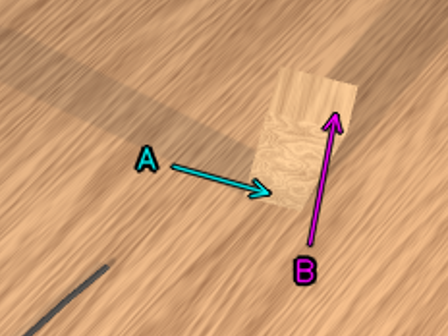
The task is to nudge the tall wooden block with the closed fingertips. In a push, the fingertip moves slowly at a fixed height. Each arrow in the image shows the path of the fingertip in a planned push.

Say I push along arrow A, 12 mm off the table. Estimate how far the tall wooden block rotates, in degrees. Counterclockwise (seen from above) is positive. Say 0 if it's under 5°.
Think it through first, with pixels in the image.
The push goes from (173, 166) to (267, 193).
In the image, it goes mostly right.
The center of mass is at (292, 149). Projected to the push's height, it's at (279, 179).
The push's line passes below the center of mass.
Pushing right, below the center of mass, turns it counterclockwise.
Answer: 27
